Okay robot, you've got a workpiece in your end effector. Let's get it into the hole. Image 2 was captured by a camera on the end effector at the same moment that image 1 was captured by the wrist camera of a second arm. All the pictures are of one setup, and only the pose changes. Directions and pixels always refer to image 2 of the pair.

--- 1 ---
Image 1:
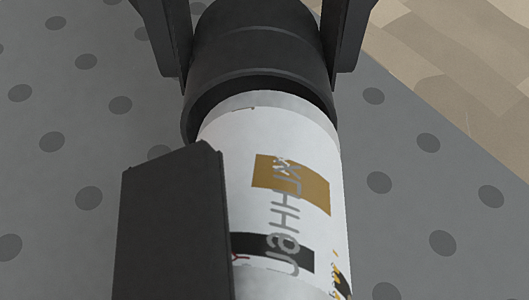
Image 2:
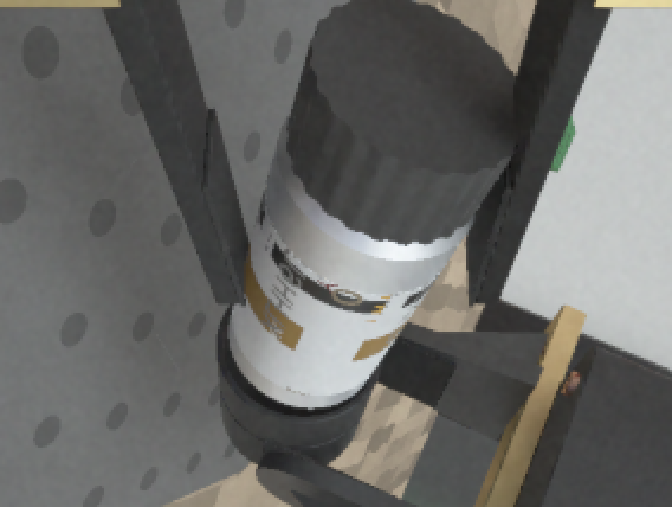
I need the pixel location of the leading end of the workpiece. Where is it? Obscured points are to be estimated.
[301, 345]

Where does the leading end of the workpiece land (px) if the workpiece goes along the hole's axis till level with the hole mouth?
[299, 354]

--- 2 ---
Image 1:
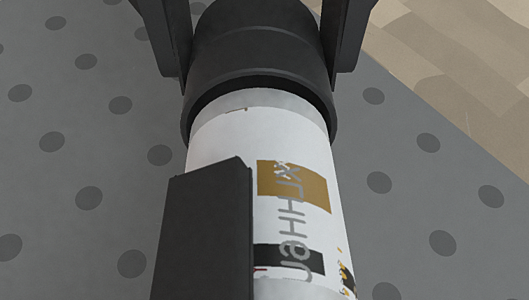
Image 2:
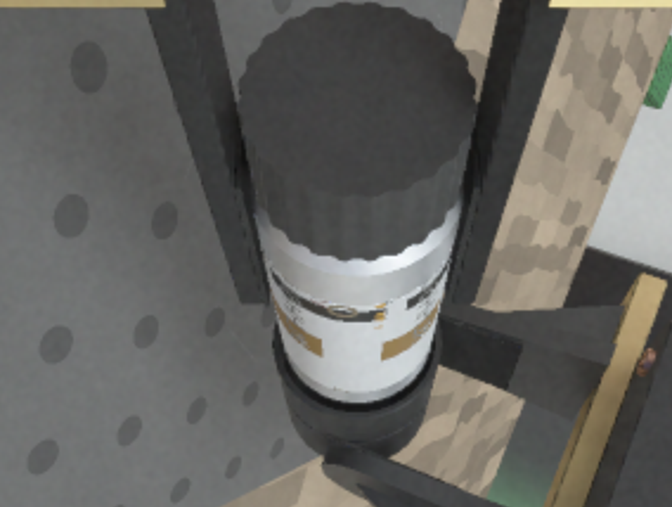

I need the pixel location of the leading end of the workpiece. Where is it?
[357, 337]

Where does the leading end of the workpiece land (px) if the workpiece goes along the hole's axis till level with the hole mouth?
[357, 338]

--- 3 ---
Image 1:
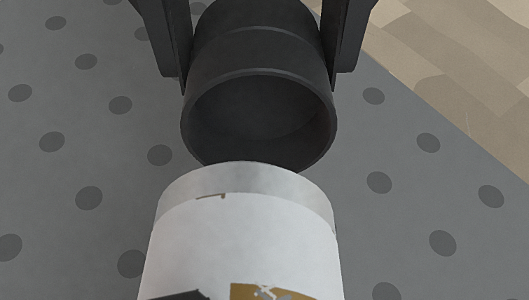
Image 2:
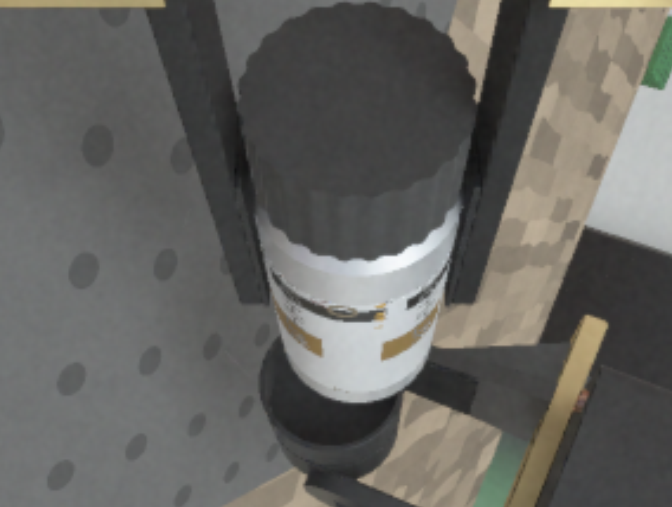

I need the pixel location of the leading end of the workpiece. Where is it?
[357, 337]

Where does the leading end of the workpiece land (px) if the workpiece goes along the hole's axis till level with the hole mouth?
[358, 380]
